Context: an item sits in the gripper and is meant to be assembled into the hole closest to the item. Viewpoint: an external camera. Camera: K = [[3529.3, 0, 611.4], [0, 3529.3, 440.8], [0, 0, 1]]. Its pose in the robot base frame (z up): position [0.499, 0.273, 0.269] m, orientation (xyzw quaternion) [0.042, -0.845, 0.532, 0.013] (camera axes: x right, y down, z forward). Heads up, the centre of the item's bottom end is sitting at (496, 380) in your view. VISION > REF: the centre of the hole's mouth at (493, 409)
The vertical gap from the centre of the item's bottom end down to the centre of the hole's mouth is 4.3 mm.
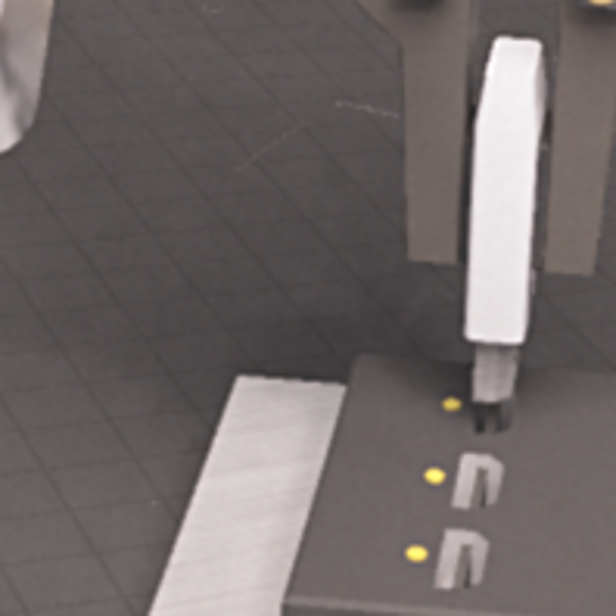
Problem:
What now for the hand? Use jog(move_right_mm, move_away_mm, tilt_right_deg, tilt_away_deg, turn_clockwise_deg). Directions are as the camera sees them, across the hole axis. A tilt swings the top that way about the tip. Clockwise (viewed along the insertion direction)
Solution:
jog(-0.1, 0.1, 0, 0, 0)
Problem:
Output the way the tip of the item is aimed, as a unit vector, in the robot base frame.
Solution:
[0.00, 0.00, -1.00]
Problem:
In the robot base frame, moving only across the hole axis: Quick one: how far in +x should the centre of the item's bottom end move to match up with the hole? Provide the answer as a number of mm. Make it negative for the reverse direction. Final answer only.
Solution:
0.1
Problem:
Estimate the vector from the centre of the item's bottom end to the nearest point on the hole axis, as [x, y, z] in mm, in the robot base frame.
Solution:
[0.1, -0.1, 0.0]
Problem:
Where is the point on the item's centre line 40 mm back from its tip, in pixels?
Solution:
(513, 81)
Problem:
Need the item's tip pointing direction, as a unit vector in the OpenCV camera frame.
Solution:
[-0.07, 0.90, 0.43]
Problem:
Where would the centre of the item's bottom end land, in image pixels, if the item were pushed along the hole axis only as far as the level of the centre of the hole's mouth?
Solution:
(494, 410)
